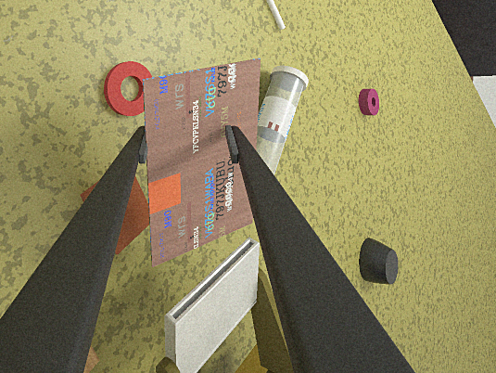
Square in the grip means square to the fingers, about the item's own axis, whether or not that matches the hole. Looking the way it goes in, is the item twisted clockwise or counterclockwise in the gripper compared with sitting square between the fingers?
It's twisted counterclockwise in the gripper.

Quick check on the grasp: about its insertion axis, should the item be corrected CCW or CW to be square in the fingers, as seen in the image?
CW

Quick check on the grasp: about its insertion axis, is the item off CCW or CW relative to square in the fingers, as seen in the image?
CCW

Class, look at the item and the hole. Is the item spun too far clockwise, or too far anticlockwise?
clockwise

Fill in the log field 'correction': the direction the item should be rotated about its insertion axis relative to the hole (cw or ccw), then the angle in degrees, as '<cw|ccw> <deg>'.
ccw 18

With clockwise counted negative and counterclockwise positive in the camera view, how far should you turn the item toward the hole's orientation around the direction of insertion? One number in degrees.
+18°

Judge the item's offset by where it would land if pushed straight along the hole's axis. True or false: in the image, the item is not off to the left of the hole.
False

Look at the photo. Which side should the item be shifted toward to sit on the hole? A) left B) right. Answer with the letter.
B

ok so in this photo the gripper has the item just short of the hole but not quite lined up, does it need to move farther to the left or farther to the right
farther to the right

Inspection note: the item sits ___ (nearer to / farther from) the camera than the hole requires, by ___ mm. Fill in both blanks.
Farther from, 6.4 mm

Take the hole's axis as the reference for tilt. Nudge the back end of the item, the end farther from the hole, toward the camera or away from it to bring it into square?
Away from it

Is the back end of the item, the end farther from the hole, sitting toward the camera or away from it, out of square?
Toward the camera

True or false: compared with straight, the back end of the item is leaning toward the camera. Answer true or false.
true
